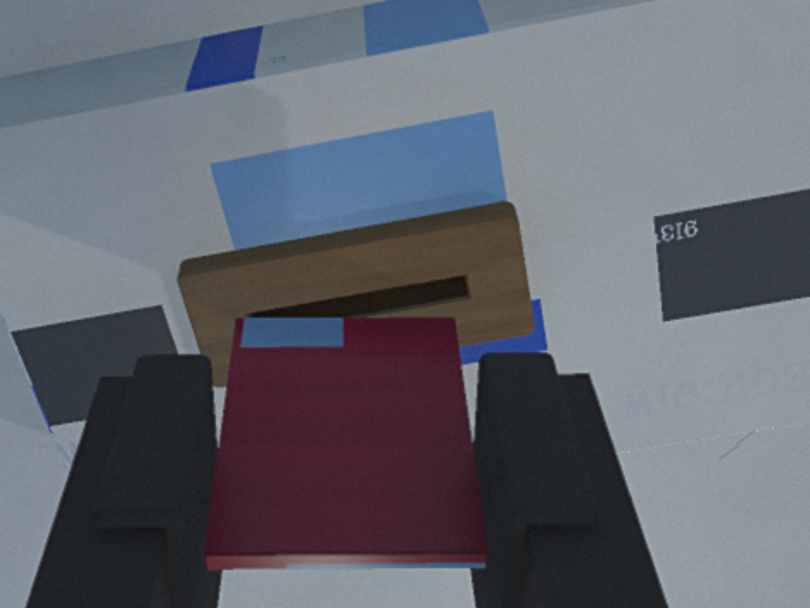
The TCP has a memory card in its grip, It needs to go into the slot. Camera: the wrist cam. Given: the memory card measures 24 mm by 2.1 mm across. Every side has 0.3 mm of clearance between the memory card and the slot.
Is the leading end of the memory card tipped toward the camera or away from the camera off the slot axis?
Toward

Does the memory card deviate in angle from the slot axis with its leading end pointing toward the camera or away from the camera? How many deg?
Toward, 4°

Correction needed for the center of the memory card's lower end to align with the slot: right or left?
Right

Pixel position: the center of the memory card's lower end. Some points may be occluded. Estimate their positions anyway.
[345, 324]

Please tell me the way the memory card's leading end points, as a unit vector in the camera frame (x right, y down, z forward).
[-0.01, -0.51, 0.86]

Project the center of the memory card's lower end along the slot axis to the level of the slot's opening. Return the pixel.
[345, 310]

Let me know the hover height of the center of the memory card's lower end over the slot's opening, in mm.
2.7 mm

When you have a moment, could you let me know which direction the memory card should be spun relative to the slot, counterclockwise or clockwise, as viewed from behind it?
Counterclockwise

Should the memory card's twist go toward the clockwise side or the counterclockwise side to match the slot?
counterclockwise

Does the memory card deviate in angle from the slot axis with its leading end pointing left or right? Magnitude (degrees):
0°

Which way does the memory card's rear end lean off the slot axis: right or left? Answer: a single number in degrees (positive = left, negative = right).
0

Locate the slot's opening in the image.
[358, 306]
